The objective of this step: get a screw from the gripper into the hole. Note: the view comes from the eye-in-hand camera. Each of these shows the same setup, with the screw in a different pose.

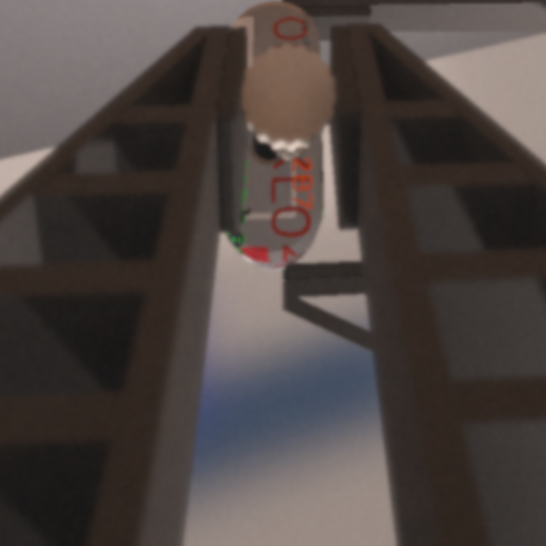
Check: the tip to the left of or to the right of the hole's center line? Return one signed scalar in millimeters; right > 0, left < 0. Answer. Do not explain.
2.8
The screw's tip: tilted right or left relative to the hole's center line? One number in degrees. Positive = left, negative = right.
0.2
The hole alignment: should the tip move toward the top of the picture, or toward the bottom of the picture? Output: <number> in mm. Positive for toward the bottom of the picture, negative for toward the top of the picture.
-1.0

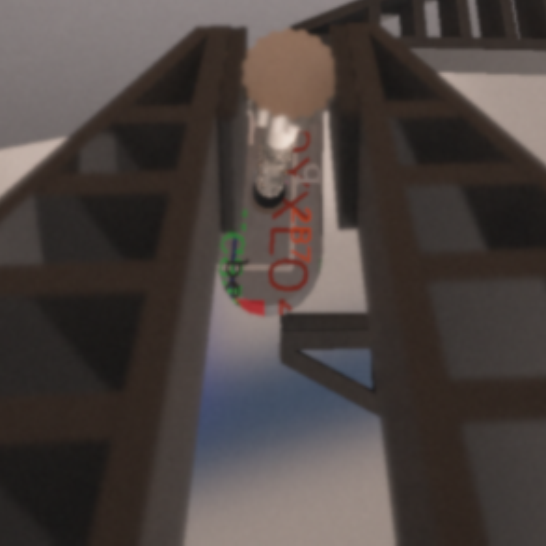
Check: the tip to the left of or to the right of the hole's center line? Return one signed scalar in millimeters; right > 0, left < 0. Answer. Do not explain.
0.3
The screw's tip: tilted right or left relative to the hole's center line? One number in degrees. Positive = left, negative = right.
5.0
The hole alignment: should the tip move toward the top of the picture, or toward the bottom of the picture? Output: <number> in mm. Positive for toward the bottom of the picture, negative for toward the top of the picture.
0.2

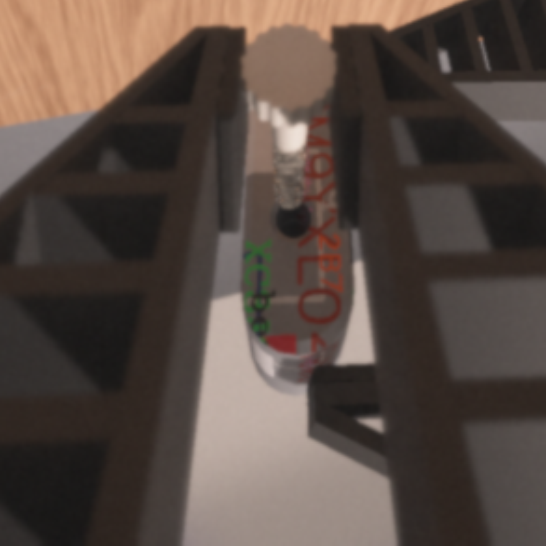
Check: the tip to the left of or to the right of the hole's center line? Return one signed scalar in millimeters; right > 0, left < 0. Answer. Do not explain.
-0.6
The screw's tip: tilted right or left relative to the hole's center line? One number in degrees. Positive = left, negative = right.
0.0
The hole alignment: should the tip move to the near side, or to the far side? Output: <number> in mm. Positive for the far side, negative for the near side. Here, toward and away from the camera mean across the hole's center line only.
-1.8

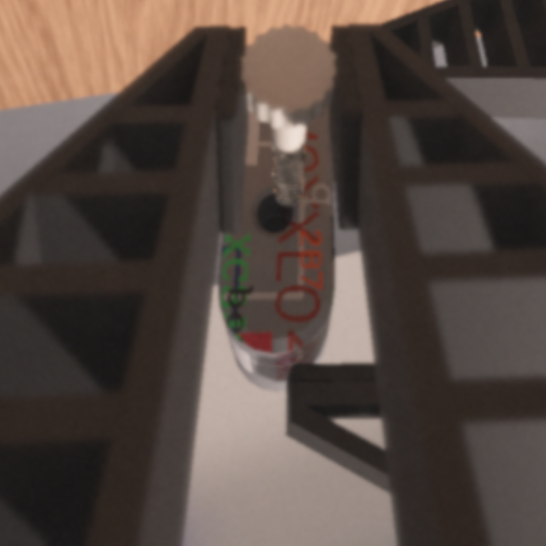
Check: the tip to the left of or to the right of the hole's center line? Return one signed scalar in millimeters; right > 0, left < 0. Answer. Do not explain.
1.9
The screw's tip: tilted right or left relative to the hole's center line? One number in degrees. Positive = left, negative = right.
0.0
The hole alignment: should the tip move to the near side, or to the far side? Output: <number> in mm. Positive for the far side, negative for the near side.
-2.3

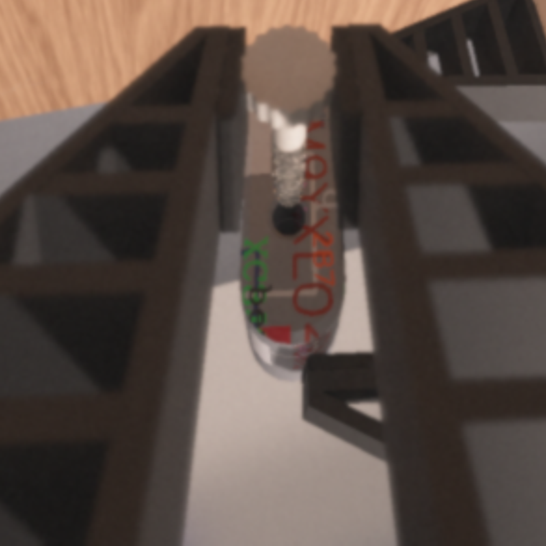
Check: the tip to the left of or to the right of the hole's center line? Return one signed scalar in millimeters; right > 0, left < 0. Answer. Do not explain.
0.0
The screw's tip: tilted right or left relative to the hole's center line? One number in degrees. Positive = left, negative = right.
0.0
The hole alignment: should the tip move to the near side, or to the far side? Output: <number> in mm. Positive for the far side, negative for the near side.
0.0

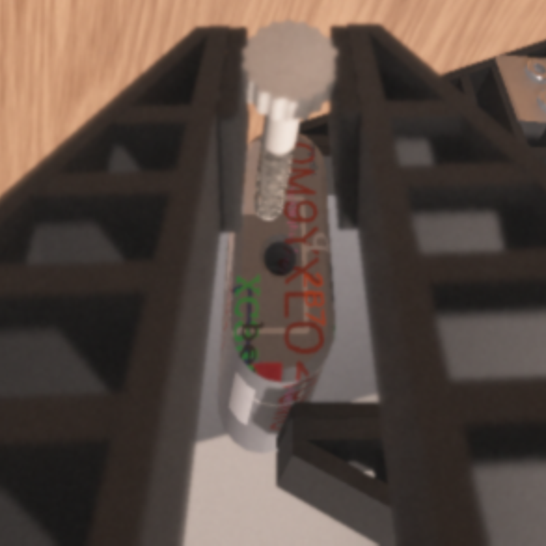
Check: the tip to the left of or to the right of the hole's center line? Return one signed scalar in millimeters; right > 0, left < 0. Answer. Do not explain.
-3.2
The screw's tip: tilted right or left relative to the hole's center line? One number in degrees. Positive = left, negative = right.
-1.0
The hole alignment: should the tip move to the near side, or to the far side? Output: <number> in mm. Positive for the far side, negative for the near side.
2.1

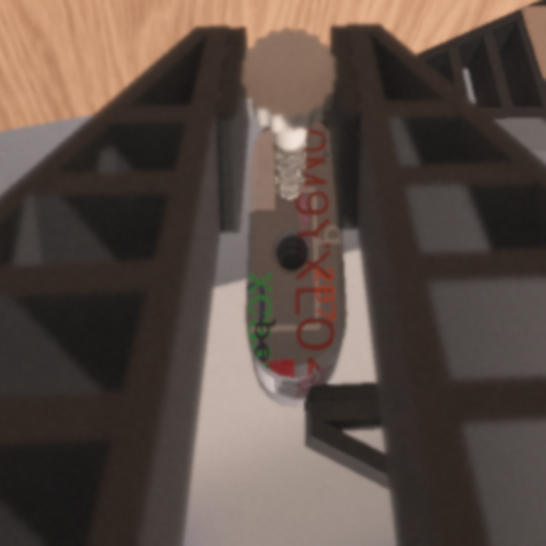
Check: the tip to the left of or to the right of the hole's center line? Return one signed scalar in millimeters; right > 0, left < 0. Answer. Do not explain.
-0.4
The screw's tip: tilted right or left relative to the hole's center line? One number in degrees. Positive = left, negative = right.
-0.2
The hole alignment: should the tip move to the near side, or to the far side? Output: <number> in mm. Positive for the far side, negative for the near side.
-3.2

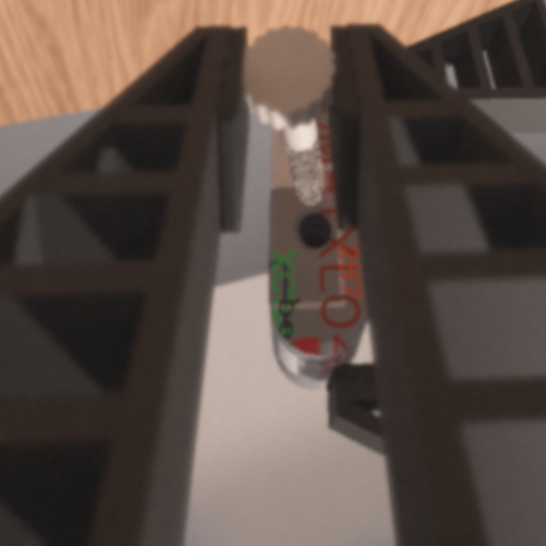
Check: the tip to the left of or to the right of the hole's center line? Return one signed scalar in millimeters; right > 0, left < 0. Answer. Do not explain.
-1.0
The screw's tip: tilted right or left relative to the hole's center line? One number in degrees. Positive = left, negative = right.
-5.4
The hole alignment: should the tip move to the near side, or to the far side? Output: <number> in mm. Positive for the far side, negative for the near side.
-0.7
